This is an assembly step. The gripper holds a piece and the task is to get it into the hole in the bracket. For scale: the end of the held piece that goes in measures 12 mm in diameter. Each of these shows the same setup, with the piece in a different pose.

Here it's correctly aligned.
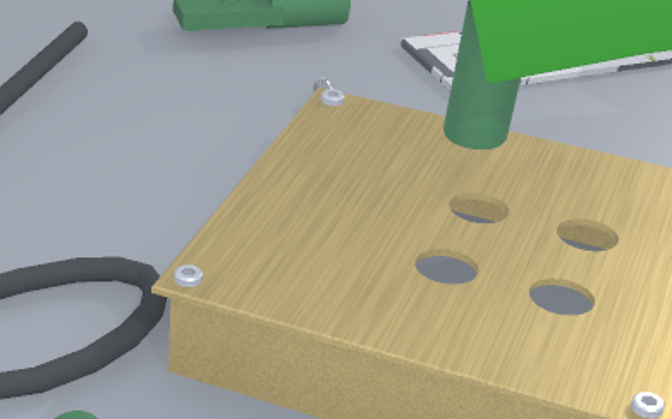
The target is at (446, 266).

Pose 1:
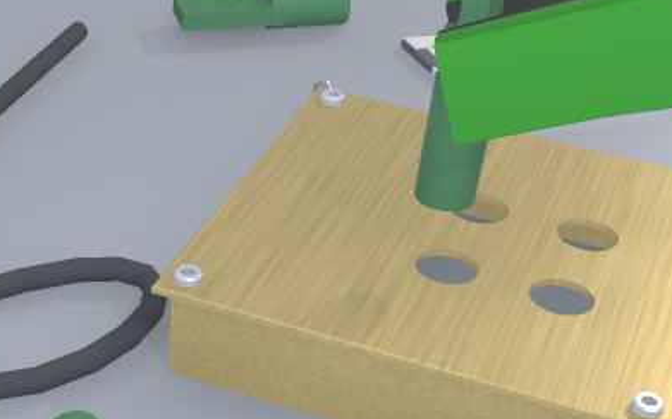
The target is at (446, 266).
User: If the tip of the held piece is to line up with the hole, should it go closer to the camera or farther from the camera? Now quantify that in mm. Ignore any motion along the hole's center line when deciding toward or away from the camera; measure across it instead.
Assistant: closer, 2.5 mm
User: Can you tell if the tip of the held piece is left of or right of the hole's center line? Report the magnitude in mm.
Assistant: left, 3.3 mm

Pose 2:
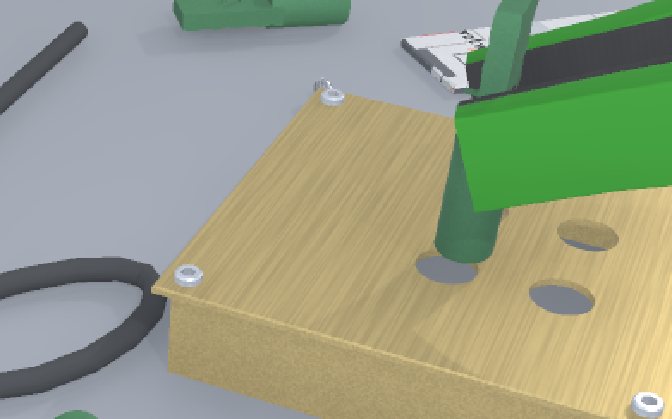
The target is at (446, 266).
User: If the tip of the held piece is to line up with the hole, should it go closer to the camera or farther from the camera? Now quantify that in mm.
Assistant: closer, 3.9 mm
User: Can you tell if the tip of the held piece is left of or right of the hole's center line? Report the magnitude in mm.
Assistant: right, 2.4 mm

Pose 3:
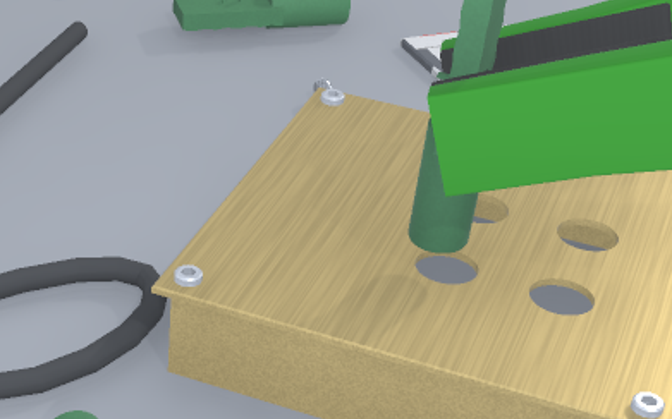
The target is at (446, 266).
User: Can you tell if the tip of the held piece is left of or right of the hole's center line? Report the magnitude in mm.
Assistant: left, 2.9 mm

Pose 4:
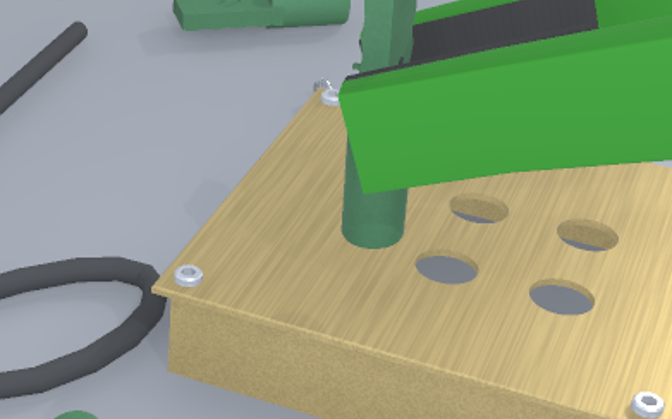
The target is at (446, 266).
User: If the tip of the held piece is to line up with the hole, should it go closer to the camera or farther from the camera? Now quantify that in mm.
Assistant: farther, 10.6 mm
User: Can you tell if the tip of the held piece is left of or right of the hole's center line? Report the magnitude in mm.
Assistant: left, 15.5 mm

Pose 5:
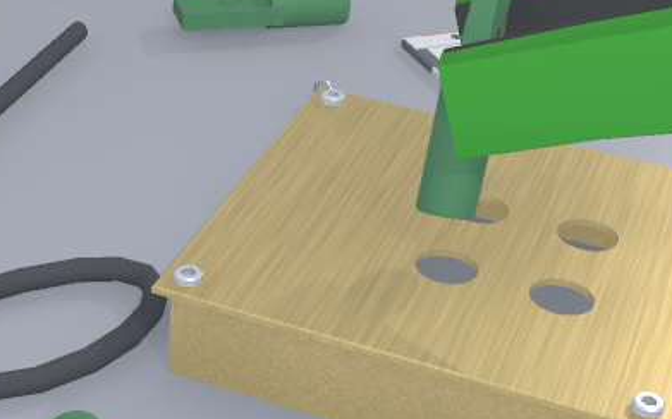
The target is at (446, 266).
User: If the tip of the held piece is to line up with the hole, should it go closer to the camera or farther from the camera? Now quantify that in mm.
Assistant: closer, 3.8 mm
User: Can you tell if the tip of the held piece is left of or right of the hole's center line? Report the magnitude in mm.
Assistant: left, 2.5 mm

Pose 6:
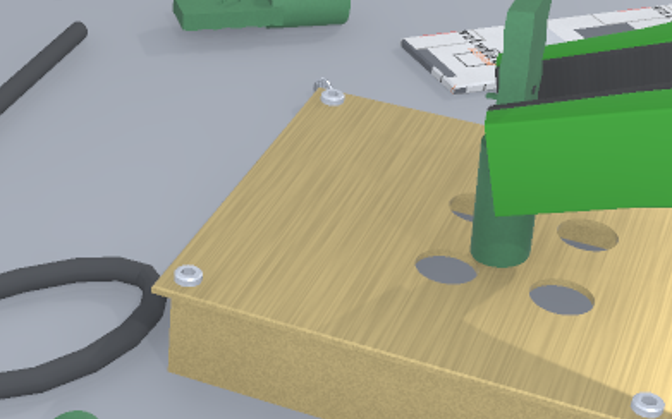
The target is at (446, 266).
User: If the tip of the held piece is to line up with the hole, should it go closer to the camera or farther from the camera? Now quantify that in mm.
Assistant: closer, 5.9 mm
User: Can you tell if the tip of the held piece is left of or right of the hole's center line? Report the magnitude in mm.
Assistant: right, 9.7 mm
